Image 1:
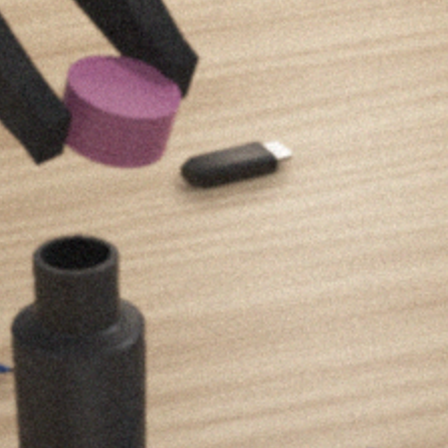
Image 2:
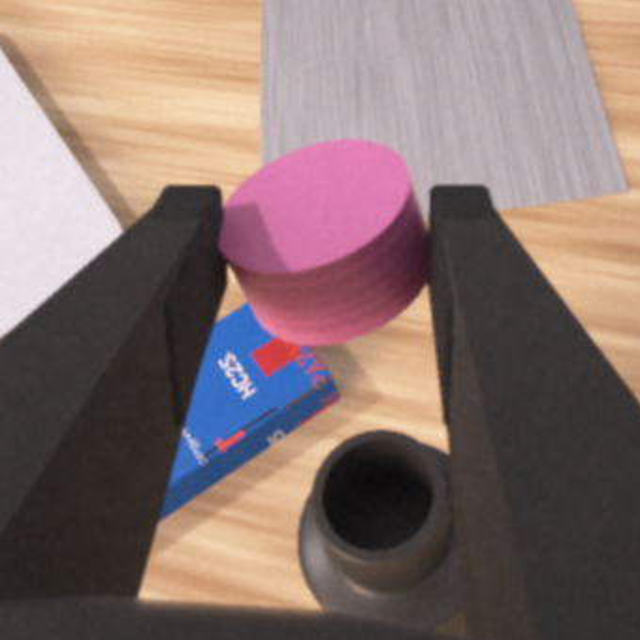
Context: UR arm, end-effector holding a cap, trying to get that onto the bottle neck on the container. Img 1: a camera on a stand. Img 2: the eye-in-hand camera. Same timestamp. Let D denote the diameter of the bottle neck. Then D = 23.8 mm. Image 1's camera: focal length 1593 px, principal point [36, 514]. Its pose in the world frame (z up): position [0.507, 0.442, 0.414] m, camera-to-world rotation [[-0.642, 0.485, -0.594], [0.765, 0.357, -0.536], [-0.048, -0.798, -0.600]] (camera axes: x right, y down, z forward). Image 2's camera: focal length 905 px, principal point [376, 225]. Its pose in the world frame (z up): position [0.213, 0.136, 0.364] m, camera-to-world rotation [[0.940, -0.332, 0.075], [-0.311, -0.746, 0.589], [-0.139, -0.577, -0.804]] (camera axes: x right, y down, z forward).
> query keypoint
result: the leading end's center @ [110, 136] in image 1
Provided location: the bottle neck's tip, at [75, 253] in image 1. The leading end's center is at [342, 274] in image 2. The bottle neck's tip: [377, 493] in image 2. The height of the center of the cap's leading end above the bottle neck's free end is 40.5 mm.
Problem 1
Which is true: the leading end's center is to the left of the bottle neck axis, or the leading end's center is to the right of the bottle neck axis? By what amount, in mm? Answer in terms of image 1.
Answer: 9.9 mm right
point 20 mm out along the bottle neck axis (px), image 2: [359, 449]
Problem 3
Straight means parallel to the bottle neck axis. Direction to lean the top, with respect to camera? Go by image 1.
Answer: Away from the camera.
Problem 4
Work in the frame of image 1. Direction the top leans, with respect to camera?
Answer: Toward the camera.
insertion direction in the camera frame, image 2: [0.14, 0.58, 0.80]
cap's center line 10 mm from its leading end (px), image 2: [321, 224]
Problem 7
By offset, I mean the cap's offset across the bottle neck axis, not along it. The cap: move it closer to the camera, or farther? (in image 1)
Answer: Farther
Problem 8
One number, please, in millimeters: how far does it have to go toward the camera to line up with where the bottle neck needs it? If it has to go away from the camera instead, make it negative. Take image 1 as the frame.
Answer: -16.3 mm
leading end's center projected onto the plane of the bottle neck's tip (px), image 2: [379, 391]
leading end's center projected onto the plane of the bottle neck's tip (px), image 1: [113, 281]
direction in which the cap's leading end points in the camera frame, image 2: [0.28, 0.74, 0.61]
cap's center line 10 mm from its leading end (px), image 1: [120, 101]
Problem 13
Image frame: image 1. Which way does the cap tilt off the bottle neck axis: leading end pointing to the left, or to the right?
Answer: left
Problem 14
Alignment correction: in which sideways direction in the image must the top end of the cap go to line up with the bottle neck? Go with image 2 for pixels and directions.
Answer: Right
